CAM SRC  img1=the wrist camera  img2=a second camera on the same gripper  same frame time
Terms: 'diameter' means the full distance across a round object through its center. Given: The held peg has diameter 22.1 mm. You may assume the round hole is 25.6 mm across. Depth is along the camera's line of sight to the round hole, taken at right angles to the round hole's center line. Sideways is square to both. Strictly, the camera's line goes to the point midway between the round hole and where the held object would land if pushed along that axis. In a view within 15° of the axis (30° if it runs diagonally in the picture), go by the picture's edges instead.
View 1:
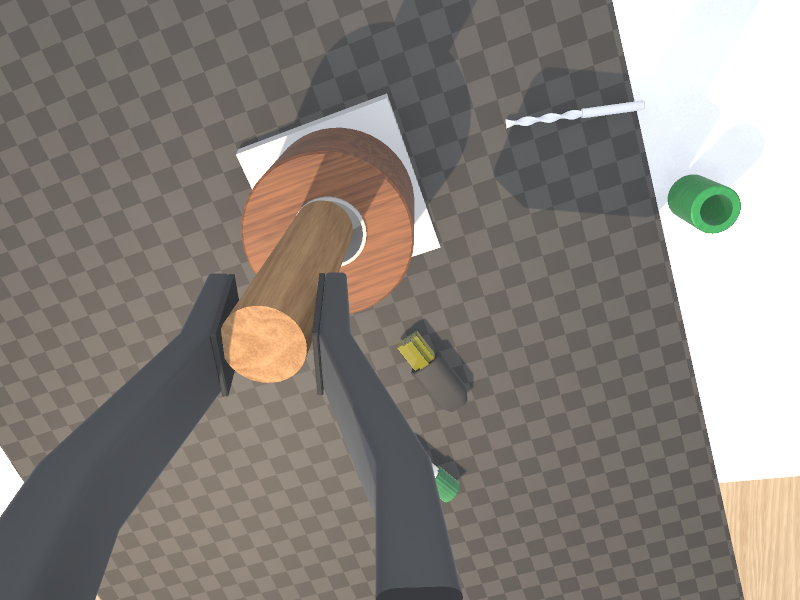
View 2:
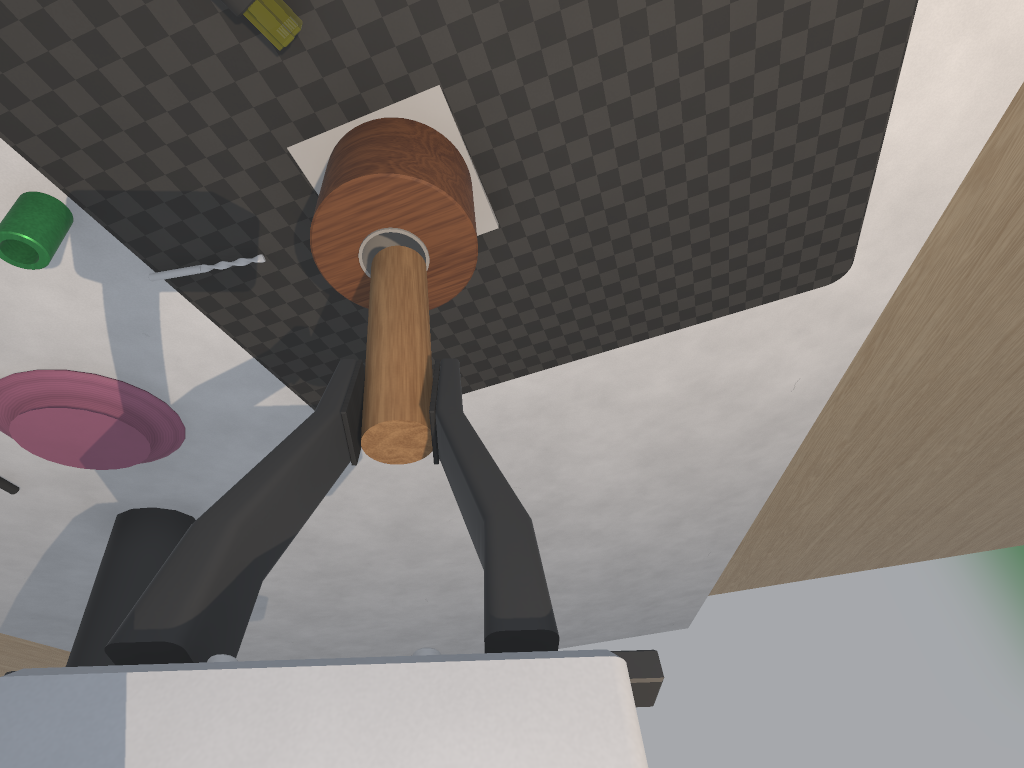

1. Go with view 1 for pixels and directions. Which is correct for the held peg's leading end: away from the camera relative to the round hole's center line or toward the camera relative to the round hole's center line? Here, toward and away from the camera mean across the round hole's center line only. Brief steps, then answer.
View 1: tip at (323, 228), round hole at (329, 233)
View 2: tip at (399, 269), round hole at (394, 259)
Let g be the gap along the axis, d the offset away from view 1's camera, and s the offset to the right in view 1
s ≈ -2.6 mm
In view 1 it looks -0.8 mm out along the axis: 0.35 g + 0.94 d + 0.01 s = -0.8
In view 2 it looks 3.5 mm out along the axis: 0.58 g - 0.8 d - 0.16 s = 3.5
Solving: g = 2.8 mm, d = -1.9 mm
So: Toward
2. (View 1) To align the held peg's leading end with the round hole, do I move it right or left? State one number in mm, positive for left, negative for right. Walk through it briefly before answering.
Tip at (323, 228), round hole at (329, 233)
Gap along the axis ≈ 2.8 mm
Pushed straight in, it lands at (324, 226)
Its miss has a component of 7.0 px left
Scale that way ≈ 2.66 px/mm
Offset = 7.0 / 2.66 = 2.6 mm
So: -2.6
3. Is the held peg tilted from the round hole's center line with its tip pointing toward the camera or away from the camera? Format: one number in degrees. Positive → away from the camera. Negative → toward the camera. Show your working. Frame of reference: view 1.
Tip at (323, 228)
50 mm back along its center line: (295, 282)
If it were straight, that would be at (302, 281)
The difference has a component of 3.9 px away from the camera
At about 2.97 px/mm, that's 3.9 / 2.97 = 1.3 mm
Its rear end leans asin(1.3 / 50) = 1° that way, so its tip points toward the camera
So: -1
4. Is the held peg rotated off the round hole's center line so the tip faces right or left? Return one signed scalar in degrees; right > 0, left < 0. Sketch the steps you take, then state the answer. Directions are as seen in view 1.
Tip at (323, 228)
50 mm back along its center line: (295, 282)
If it were straight, that would be at (302, 281)
The difference has a component of 5.6 px left
At about 3.33 px/mm, that's 5.6 / 3.33 = 1.7 mm
Its rear end leans asin(1.7 / 50) = 2° that way, so its tip points right
So: +2
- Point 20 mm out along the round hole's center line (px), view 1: (322, 251)
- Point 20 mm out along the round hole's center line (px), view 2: (391, 290)
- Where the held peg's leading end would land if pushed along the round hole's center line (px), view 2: (399, 265)
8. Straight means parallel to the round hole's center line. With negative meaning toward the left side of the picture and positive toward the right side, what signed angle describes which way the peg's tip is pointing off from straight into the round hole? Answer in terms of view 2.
-2°
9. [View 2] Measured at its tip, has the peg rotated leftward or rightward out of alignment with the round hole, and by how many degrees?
Leftward, 2°
